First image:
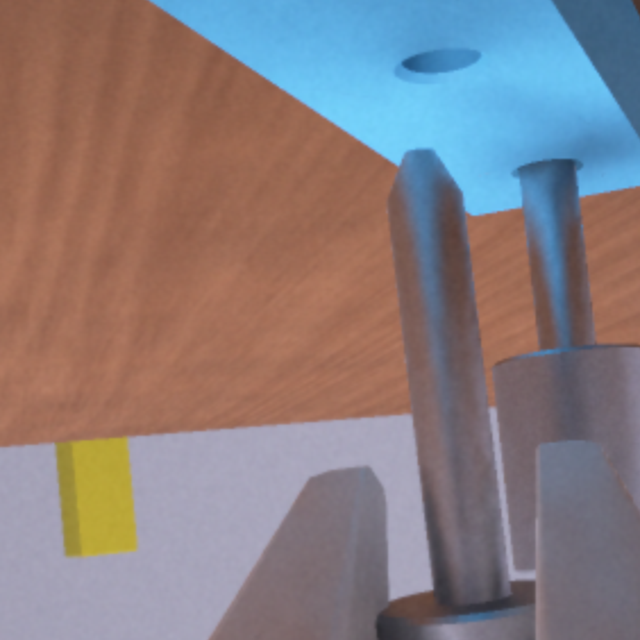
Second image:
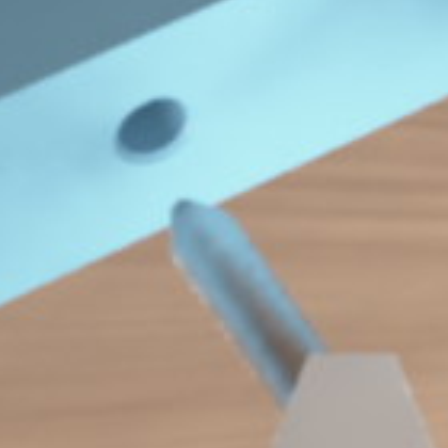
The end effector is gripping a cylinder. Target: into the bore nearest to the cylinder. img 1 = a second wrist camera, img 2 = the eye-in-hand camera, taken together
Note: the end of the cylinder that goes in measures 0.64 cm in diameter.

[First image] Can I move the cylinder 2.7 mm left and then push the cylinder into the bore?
No. That move goes the wrong way. Swing the cylinder's back end 5 deg towards the camera, pivoting on its tip. Move the cylinder 2.7 mm right. Then slide it straight in.
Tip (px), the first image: (419, 151)
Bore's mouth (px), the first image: (442, 67)
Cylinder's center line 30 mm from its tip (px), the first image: (463, 515)
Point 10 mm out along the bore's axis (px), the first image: (455, 185)
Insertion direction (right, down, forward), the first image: [-0.11, -0.99, 0.06]
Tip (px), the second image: (181, 208)
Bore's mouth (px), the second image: (156, 131)
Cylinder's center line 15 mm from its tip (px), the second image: (267, 329)
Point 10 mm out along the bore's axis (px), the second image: (202, 210)
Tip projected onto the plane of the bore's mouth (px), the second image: (150, 154)
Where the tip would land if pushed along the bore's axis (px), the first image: (410, 69)
